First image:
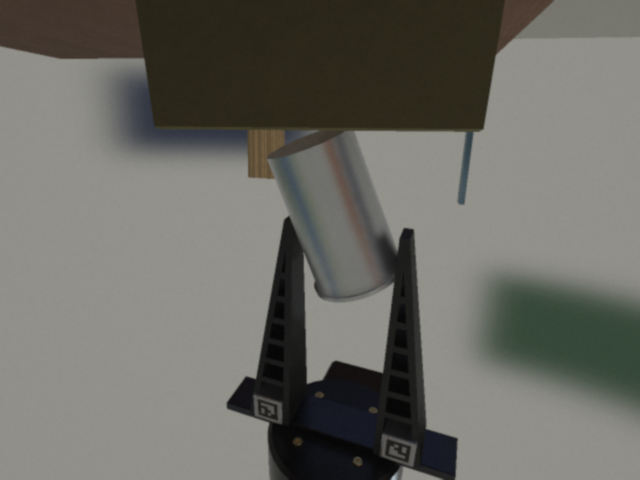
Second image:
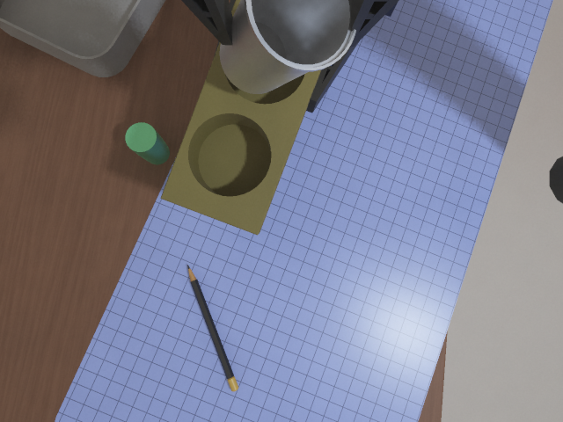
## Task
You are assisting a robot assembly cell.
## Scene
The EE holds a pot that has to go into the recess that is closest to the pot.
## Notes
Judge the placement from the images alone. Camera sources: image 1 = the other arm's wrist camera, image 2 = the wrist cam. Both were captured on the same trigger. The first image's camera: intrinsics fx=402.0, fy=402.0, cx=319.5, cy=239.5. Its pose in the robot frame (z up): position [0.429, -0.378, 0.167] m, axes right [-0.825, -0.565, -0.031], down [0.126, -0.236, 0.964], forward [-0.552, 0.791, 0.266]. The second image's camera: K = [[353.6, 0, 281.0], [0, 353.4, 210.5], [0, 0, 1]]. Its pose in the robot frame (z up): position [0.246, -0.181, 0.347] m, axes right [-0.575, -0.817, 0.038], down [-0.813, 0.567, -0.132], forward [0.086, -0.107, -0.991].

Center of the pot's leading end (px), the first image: [308, 140]
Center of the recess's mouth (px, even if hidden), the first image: [315, 97]
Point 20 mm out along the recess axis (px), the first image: [315, 150]
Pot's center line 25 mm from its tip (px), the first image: [329, 195]
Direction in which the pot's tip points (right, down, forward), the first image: [-0.35, -0.86, -0.36]
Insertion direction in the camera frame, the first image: [0.01, -0.92, -0.40]
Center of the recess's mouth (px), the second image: [264, 62]
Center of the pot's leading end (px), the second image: [254, 57]
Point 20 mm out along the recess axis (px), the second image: [263, 46]
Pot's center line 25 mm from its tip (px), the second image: [269, 42]
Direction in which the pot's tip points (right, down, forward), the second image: [-0.35, -0.12, 0.93]
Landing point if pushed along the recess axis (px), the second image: [256, 70]
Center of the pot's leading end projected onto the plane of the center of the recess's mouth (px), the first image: [308, 96]
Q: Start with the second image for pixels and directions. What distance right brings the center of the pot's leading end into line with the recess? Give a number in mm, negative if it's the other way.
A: 5.3
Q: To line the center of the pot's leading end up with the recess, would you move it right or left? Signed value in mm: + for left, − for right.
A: -5.3
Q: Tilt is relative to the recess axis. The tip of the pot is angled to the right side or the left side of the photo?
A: It is angled to the left side.
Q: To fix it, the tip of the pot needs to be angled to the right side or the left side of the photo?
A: It needs to be angled to the right side.
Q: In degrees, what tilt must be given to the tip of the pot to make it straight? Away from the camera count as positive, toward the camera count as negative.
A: -10°
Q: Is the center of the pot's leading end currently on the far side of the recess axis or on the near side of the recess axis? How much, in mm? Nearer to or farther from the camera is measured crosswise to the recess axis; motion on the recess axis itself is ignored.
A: 4.1 mm to the near side
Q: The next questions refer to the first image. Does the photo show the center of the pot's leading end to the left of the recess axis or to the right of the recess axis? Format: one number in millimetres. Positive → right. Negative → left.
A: -2.7
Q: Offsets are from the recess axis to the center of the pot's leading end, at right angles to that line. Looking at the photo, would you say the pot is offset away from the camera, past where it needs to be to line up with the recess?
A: Yes
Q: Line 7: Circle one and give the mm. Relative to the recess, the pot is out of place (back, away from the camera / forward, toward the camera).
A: Back, away from the camera, 6.1 mm
